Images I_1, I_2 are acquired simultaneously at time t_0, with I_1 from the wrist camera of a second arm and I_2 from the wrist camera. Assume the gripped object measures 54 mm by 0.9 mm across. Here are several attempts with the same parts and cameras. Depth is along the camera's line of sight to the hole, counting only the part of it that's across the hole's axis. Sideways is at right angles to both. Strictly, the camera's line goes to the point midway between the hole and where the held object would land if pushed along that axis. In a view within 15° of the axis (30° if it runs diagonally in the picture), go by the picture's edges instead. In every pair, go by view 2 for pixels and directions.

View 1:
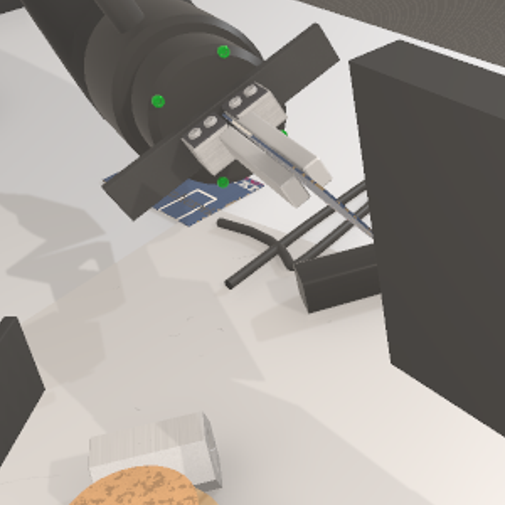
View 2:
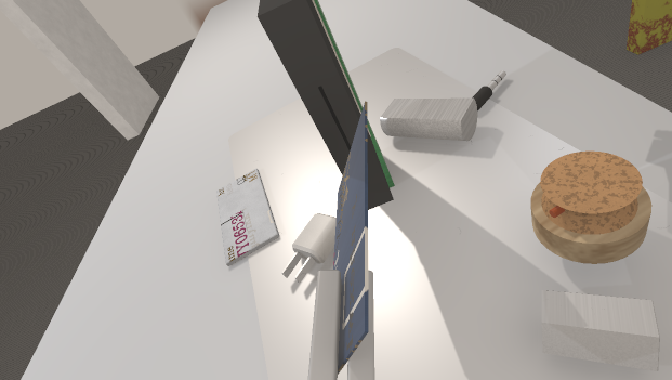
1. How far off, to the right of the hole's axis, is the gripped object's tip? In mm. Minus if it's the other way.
0.7

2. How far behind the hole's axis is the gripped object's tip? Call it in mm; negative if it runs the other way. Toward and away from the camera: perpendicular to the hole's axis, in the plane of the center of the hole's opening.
2.3

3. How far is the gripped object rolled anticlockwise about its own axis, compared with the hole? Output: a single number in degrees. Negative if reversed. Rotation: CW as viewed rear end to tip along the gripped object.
-33

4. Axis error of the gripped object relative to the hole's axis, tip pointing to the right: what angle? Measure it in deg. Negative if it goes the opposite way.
12

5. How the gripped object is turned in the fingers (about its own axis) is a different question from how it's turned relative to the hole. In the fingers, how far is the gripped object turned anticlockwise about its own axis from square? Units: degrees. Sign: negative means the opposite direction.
-13

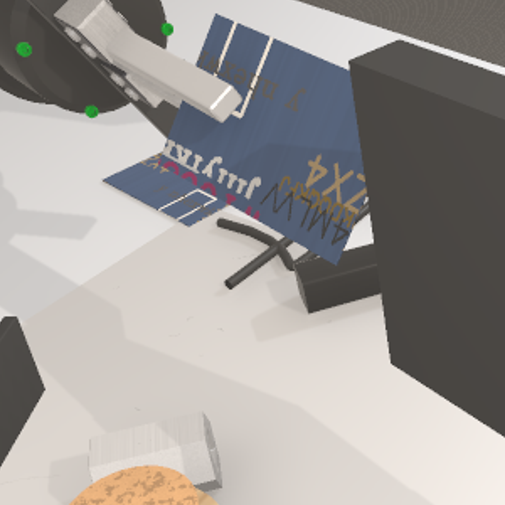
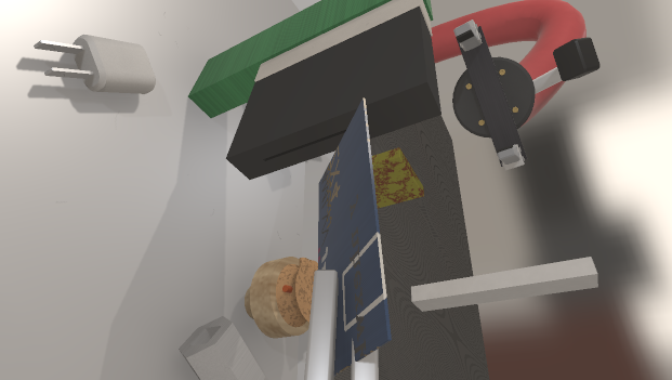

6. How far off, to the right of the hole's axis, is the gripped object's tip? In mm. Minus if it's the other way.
12.1

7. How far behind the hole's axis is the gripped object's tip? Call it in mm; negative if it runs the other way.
-10.8

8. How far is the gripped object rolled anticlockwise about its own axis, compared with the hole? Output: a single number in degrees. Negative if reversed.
40

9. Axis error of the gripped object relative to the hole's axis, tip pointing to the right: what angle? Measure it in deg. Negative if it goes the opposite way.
-7

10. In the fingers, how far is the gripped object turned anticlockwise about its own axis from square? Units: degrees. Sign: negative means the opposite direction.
-22

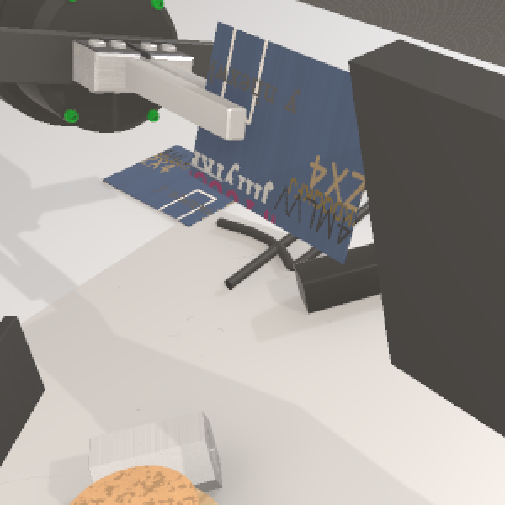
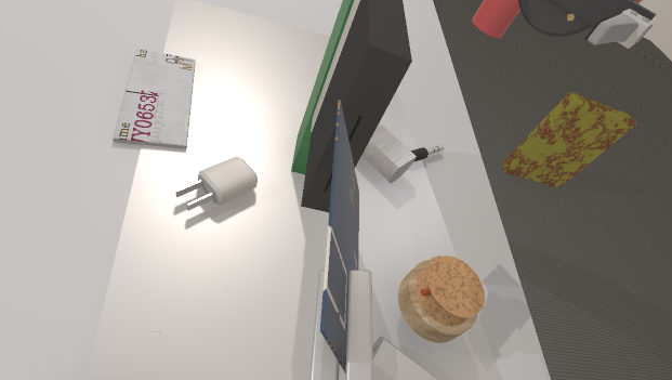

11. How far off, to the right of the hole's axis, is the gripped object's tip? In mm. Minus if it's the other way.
4.2

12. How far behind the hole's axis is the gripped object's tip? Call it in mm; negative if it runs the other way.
-16.0

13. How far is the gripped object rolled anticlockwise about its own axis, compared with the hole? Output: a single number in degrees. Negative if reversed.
28

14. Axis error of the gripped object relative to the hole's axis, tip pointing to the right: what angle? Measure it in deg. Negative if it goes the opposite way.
0

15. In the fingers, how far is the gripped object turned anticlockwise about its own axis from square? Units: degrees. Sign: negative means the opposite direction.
8

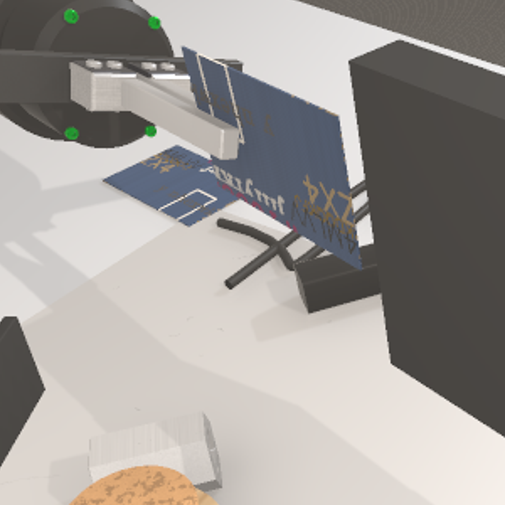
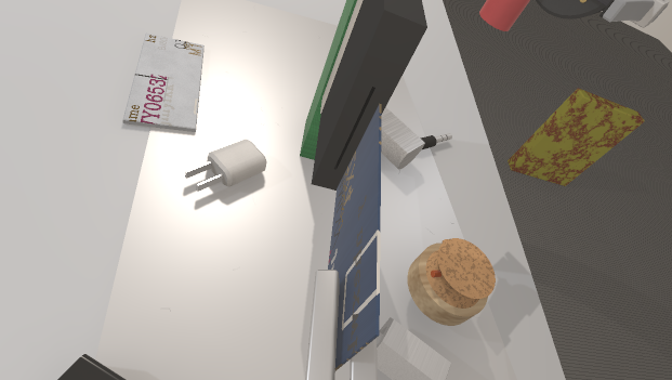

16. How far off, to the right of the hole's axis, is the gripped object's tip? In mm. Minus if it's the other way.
2.1

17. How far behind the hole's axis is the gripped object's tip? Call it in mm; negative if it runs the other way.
-6.9

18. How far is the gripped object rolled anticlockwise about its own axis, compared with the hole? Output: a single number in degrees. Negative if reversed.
0

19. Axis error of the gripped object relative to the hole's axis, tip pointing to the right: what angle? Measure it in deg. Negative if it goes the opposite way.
1

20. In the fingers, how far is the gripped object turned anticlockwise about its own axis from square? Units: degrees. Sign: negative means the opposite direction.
-20

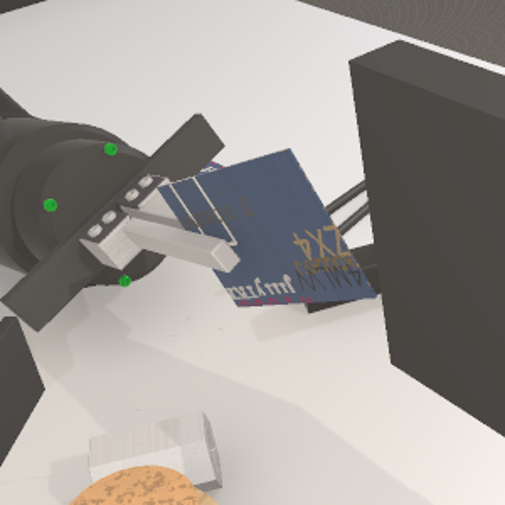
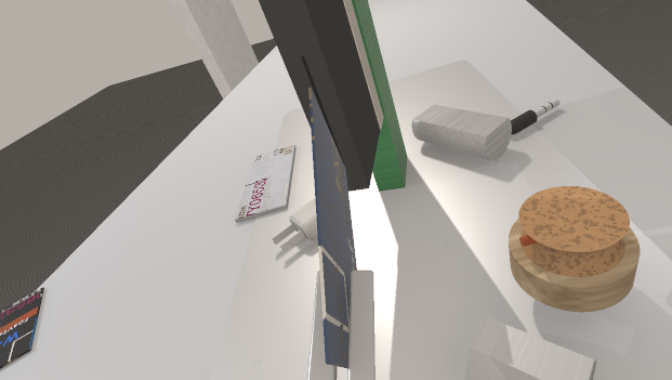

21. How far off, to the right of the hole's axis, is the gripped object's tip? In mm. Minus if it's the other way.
5.2

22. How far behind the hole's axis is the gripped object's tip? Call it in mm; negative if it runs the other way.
-4.8

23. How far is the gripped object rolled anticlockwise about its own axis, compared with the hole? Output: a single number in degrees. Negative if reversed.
-6

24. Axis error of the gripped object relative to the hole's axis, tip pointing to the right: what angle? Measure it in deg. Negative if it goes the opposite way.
-22

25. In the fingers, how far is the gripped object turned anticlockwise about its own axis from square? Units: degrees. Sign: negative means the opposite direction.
11

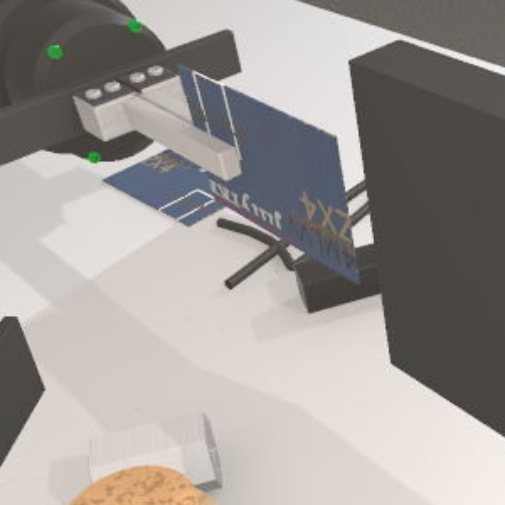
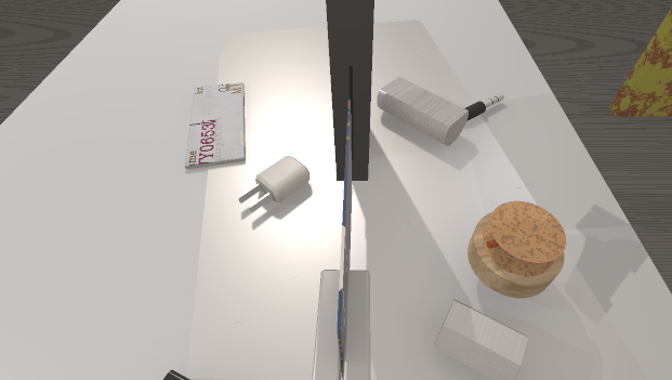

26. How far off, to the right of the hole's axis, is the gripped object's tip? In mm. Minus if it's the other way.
0.0

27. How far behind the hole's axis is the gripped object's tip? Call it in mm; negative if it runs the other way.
0.0

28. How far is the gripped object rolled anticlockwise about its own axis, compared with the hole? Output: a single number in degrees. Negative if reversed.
0

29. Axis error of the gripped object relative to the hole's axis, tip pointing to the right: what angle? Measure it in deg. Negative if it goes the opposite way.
0

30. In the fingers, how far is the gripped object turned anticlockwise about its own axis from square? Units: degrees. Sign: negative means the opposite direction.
0
